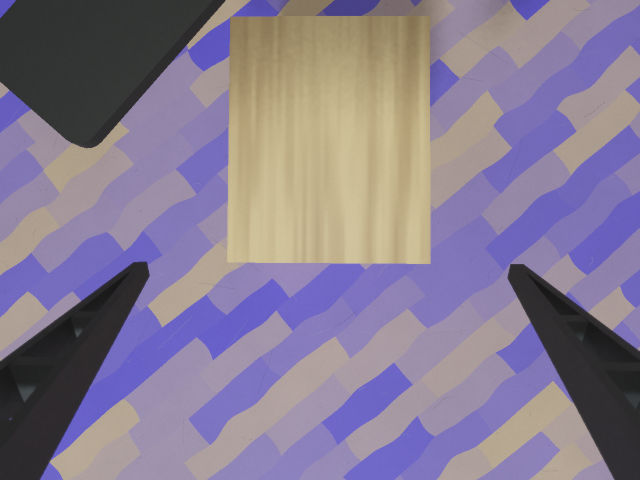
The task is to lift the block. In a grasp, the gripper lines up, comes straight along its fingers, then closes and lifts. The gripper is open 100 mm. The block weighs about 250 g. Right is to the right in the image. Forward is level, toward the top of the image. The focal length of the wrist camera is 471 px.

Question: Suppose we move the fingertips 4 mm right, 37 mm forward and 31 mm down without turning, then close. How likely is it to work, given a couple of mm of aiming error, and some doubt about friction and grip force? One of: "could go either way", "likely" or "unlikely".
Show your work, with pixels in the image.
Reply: Open fingertips: (194, 159) and (483, 159)
Their height above the table: 70 mm
Way in: clear.
The fingers overlap it by 19 mm from their tips.
Width at the pads: 62 mm
Once gripped, the pads press on it head-on.
Weight: about 250 g
Center of mass: (328, 164)
The pads can hold that.
Answer: likely

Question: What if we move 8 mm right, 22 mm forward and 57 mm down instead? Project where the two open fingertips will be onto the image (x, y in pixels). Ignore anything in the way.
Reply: (224, 209) and (473, 210)

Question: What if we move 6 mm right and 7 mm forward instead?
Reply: (171, 245) and (531, 247)
